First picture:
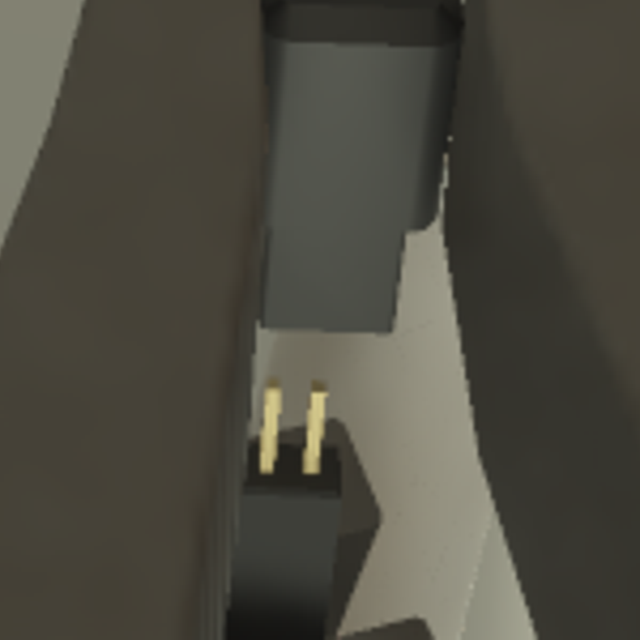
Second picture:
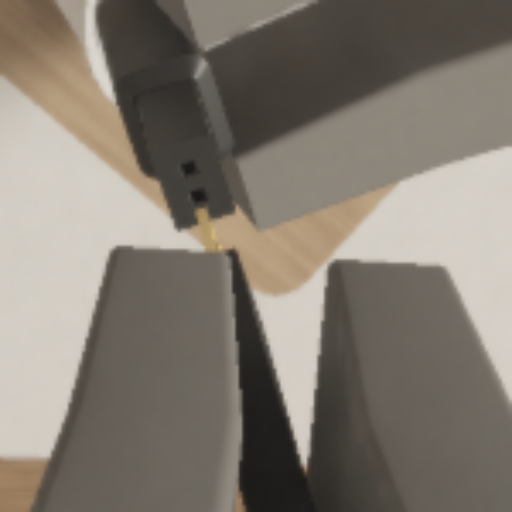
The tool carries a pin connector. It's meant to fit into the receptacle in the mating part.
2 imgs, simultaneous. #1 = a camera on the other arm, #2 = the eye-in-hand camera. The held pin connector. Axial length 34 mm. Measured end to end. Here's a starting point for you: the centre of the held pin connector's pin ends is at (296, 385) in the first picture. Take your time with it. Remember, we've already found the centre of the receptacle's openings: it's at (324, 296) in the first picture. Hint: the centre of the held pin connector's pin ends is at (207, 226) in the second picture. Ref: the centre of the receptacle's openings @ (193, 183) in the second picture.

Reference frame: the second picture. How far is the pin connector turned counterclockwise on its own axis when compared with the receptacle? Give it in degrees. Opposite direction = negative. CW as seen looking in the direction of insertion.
1
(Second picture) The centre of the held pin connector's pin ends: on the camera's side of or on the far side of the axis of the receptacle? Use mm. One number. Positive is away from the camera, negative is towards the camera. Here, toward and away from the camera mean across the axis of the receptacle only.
-1.1
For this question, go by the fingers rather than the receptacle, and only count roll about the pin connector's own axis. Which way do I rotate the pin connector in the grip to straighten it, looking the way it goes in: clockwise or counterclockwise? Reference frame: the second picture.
clockwise
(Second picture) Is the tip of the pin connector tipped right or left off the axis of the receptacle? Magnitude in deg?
1 degree right
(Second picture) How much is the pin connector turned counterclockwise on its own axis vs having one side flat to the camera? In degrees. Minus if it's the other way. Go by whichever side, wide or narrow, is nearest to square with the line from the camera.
5
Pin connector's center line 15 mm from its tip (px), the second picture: (241, 358)
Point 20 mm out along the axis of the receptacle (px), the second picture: (242, 346)
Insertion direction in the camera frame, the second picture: [-0.10, -0.40, 0.91]
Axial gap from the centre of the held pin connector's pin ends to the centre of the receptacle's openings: 7.4 mm
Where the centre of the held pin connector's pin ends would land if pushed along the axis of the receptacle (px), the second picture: (190, 171)
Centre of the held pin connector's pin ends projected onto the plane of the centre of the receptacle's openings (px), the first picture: (305, 296)
